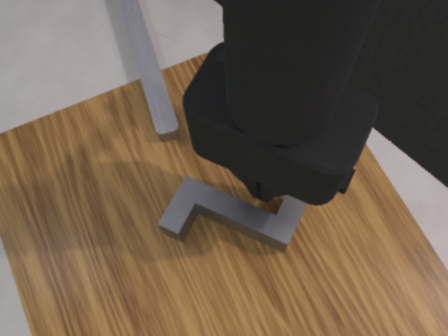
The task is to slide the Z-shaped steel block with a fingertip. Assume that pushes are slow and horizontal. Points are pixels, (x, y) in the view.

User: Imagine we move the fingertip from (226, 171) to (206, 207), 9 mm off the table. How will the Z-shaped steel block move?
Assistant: It slides, and turns counterclockwise by about 25° (seen from above).
